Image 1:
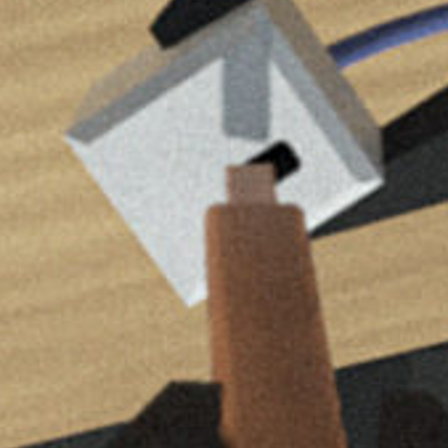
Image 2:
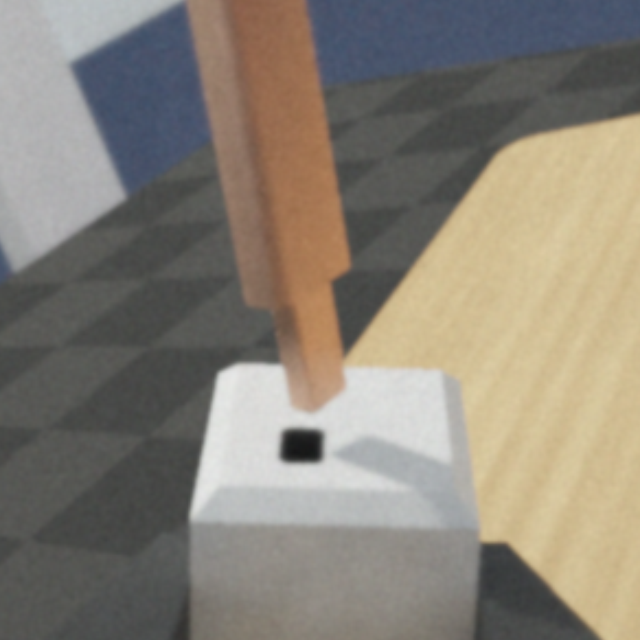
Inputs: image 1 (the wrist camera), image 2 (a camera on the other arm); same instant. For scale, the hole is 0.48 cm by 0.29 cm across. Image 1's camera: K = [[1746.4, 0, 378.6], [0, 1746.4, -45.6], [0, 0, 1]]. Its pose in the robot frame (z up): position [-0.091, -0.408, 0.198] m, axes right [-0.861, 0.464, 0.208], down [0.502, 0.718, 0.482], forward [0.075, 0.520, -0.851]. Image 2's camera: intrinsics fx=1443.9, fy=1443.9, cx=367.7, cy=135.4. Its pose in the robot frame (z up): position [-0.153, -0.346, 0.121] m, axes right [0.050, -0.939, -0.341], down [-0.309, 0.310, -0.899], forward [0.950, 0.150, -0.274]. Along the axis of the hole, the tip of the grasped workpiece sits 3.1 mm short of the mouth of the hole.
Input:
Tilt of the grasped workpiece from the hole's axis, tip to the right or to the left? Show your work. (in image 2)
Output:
Tip at [319, 398]
20 mm back along its center line: [272, 137]
If it were straight, that would be at [326, 133]
The difference has a component of 54.1 px to the left
At about 14.82 px/mm, that's 54.1 / 14.82 = 3.7 mm
Its tail end leans asin(3.7 / 20) = 11° that way, so its tip points to the right
Final answer: Right
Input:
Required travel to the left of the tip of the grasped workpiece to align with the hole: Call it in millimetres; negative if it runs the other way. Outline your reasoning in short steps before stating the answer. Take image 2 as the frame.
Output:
Tip at [319, 398], hole at [302, 445]
Gap along the axis ≈ 3.1 mm
Pushed straight in, it lands at [318, 436]
Its miss has a component of 16.1 px to the right
Scale that way ≈ 13.89 px/mm
Offset = 16.1 / 13.89 = 1.2 mm
Final answer: 1.2
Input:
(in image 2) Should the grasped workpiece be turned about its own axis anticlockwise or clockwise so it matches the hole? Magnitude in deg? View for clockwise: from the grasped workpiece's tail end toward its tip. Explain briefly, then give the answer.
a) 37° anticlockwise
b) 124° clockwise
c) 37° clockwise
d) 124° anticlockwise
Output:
Across its tip, its midline runs from [306, 395] to [332, 401]
Matched to the hole, that would run from [303, 400] to [335, 396]
So it's rolled about 37° clockwise
Final answer: a
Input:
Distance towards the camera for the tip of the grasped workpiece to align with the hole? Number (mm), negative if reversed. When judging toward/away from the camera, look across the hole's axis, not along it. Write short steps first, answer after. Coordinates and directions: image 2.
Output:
Image 2: tip at [319, 398], hole at [302, 445]
Image 1: tip at [248, 175], hole at [270, 167]
Let g be the gap along the axis, d the offset away from image 2's camera, and s the offset to the right in image 2
s ≈ 1.2 mm
In image 2 it looks 3.3 mm out along the axis: 0.86 g + 0.5 d = 3.3
In image 1 it looks -1.8 mm across the axis (right is positive): -0.73 d - 0.68 s = -1.8
Solving: g = 3.1 mm, d = 1.3 mm
Final answer: 1.3
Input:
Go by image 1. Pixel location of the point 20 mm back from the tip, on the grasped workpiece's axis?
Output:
[262, 293]
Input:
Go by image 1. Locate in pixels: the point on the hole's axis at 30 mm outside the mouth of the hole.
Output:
[252, 293]
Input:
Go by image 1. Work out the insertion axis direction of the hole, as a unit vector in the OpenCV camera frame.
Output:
[-0.02, -0.18, 0.98]
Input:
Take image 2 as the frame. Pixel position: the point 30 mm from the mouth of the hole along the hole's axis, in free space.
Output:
[310, 38]
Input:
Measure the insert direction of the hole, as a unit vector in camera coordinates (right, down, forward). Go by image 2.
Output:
[-0.03, 0.95, 0.31]
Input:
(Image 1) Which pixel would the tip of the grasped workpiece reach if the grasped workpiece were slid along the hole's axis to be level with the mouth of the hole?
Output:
[250, 165]
